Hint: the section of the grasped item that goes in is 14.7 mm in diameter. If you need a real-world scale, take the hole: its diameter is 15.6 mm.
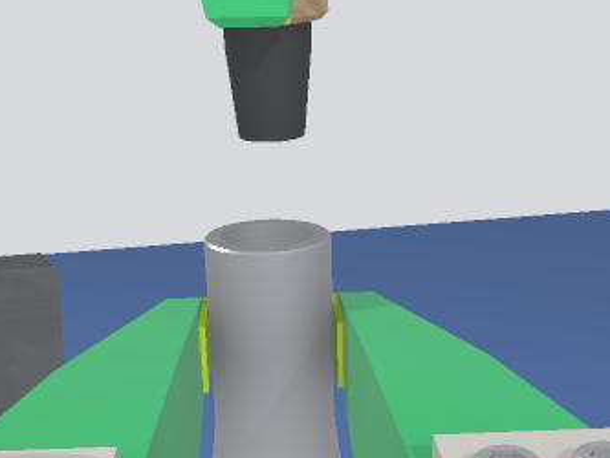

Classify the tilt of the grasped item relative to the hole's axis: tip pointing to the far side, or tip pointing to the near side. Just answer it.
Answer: far side
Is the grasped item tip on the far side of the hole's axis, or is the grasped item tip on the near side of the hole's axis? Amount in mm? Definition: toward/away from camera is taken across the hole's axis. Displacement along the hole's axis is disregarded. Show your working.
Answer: Tip at [271, 134], hole at [267, 234]
Gap along the axis ≈ 14.1 mm
Pushed straight in, it lands at [274, 213]
Its miss has a component of 20.6 px to the far side
Scale that way ≈ 1.46 px/mm
Offset = 20.6 / 1.46 = 14.1 mm
Final answer: far side, 14.1 mm
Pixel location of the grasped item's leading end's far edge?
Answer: [271, 128]
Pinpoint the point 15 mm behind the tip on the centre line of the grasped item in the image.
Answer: [268, 45]
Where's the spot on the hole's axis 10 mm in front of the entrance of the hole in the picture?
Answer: [265, 175]
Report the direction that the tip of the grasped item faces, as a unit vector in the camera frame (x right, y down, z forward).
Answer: [0.04, 0.90, 0.43]
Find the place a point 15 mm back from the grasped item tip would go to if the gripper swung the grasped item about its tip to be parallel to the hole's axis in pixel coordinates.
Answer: [268, 45]
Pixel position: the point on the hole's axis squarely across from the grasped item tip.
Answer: [264, 150]
